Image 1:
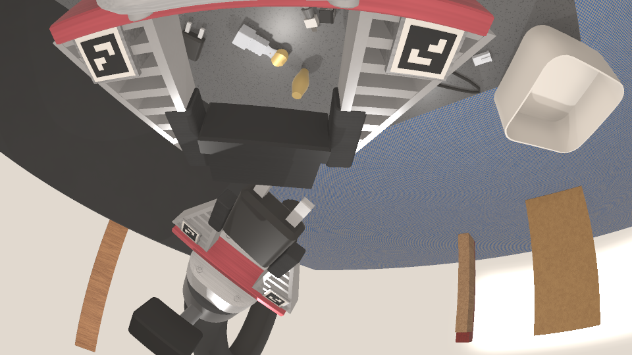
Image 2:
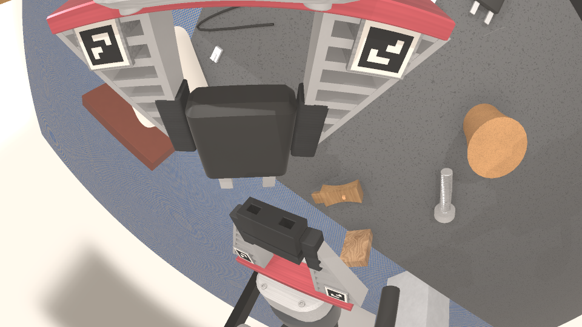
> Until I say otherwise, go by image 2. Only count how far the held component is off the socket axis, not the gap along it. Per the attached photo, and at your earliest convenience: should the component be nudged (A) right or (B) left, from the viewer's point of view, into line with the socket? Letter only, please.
A
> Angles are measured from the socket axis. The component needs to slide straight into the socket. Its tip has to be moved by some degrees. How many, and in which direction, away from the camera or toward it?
20 degrees, toward the camera.
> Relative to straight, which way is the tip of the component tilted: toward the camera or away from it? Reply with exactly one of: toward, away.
away
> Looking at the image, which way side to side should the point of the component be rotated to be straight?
Right
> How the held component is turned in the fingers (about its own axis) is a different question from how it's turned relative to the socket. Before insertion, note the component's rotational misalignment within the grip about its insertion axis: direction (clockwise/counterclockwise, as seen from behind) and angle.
Counterclockwise, 6°
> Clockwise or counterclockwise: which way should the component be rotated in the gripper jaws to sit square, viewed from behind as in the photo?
Clockwise
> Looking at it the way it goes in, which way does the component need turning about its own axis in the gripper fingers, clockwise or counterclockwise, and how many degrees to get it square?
6° clockwise
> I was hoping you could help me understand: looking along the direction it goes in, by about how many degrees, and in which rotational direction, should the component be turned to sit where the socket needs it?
36° clockwise
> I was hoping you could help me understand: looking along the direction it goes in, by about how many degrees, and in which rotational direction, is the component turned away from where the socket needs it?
36° counterclockwise
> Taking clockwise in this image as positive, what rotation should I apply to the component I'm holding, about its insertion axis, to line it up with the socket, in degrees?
+36°
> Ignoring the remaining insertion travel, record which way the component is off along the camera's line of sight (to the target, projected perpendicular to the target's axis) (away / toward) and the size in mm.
Away, 11.4 mm
